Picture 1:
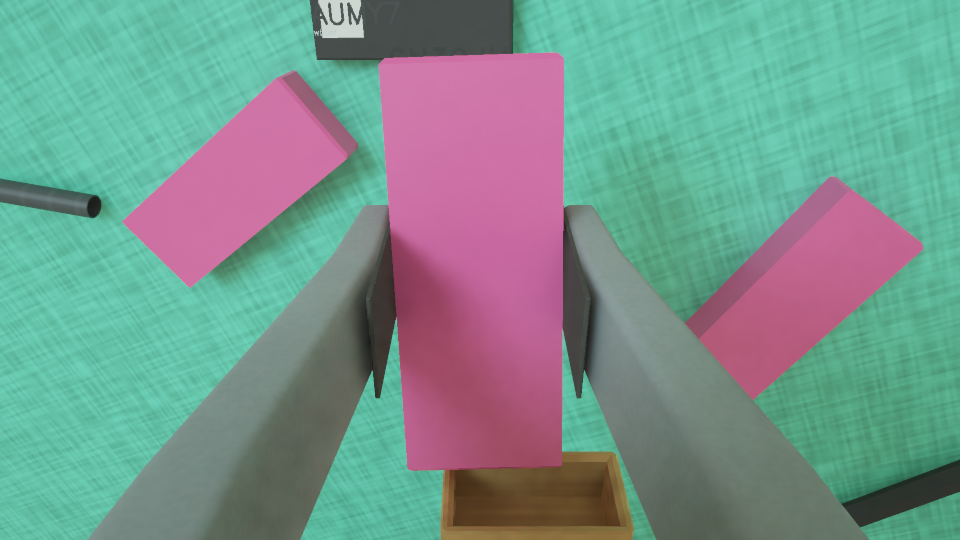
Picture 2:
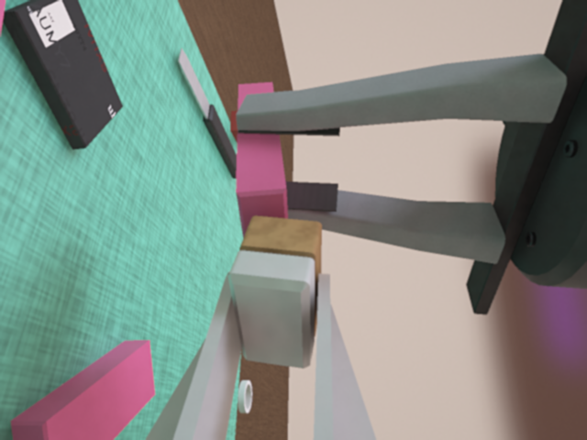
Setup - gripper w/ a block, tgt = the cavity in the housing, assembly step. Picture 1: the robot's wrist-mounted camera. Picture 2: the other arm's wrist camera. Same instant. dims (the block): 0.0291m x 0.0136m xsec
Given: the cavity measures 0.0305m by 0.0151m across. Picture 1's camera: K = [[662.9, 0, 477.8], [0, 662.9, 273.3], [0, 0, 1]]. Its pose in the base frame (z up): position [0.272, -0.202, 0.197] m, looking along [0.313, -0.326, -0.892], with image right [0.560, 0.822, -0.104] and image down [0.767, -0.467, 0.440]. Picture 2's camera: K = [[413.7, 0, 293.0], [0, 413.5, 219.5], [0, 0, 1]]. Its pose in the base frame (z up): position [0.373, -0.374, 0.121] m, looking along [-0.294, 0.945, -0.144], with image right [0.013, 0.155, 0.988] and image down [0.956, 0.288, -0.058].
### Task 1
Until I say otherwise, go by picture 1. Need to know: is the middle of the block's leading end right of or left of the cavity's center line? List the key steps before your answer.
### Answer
Tip at (484, 452), cavity at (533, 488)
Gap along the axis ≈ 2.4 mm
Pushed straight in, it lands at (484, 460)
Its miss has a component of 50.4 px left
Scale that way ≈ 5.12 px/mm
Offset = 50.4 / 5.12 = 9.8 mm
So: Left

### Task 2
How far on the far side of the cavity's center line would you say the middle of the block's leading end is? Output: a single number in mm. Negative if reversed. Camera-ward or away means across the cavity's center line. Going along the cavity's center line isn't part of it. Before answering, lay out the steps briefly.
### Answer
Picture 1: tip at (484, 452), cavity at (533, 488)
Picture 2: tip at (265, 232), cavity at (288, 263)
Let g be the gap along the axis, d the offset away from picture 1's camera, and s the offset to the right in picture 1
s ≈ -9.8 mm
In picture 1 it looks 6.0 mm out along the axis: 0.64 g + 0.76 d + 0.04 s = 6.0
In picture 2 it looks 7.0 mm out along the axis: 0.72 g - 0.2 d - 0.66 s = 7.0
Solving: g = 2.5 mm, d = 6.3 mm
So: 6.3

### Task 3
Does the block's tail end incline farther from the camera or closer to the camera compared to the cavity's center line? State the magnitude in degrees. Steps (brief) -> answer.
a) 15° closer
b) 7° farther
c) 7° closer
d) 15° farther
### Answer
If it were straight, the block would be seen about 43° from end-on
It's seen about 58° from end-on
Its tail end leans 58 - 43 = 15° farther from the camera, so its tip points closer to the camera
So: d

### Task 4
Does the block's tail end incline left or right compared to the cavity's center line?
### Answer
Left
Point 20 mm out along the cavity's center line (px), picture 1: (539, 411)
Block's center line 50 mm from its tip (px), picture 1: (476, 203)
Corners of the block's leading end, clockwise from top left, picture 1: (418, 438), (550, 435), (556, 467), (413, 470)
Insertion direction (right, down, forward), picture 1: [0.00, 0.85, 0.53]
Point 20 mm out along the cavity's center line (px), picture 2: (300, 221)
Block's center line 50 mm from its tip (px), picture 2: (260, 144)
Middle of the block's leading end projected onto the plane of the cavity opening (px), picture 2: (263, 237)
